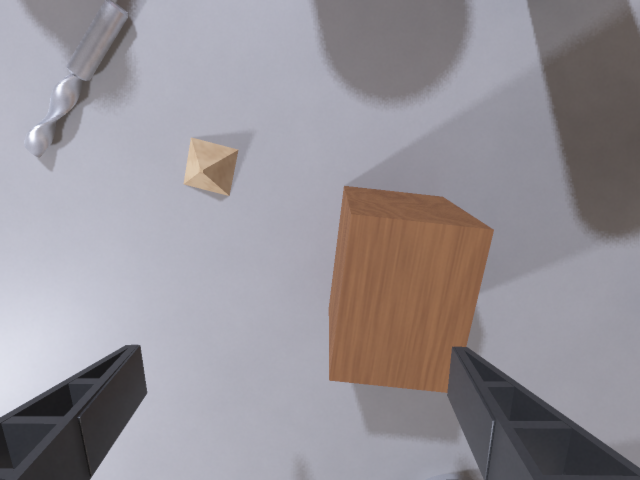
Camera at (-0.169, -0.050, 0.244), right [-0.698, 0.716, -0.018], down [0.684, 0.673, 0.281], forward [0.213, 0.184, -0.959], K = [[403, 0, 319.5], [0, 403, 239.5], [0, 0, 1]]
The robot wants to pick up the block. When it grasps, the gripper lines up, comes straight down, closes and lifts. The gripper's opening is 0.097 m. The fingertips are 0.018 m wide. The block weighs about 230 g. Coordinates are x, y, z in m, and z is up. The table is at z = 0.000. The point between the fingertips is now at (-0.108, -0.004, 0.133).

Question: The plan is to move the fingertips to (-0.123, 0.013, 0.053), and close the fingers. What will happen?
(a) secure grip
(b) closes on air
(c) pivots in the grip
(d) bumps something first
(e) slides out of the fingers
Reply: d
